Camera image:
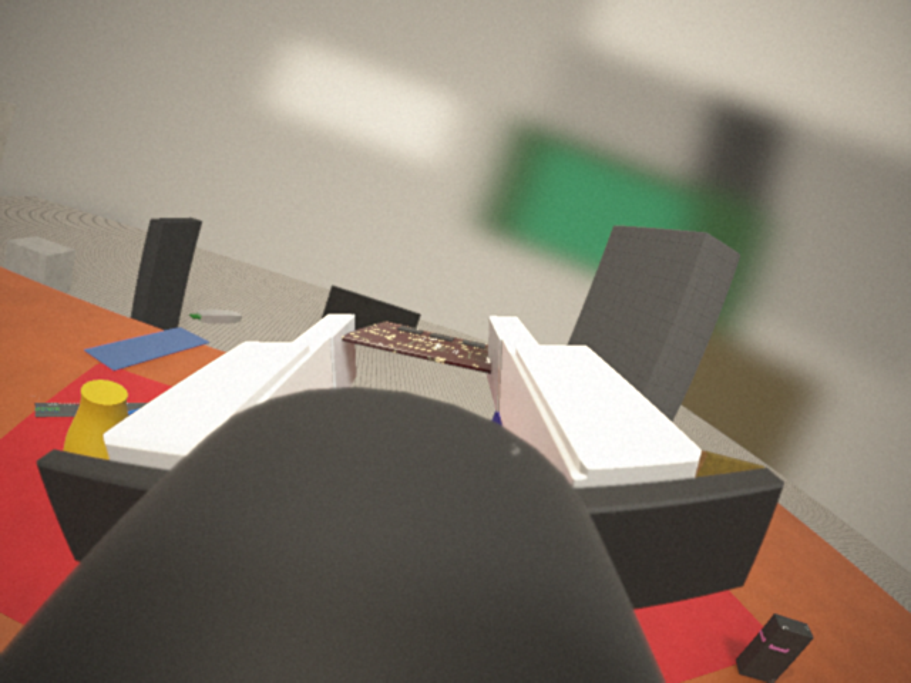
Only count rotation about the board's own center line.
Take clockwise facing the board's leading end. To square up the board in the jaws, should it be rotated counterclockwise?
no

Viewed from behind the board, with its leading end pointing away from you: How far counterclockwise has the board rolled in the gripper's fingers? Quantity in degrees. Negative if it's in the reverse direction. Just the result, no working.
-11

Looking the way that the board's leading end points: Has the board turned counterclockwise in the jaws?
no

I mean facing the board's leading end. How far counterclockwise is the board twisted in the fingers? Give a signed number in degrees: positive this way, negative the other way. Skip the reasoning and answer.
11
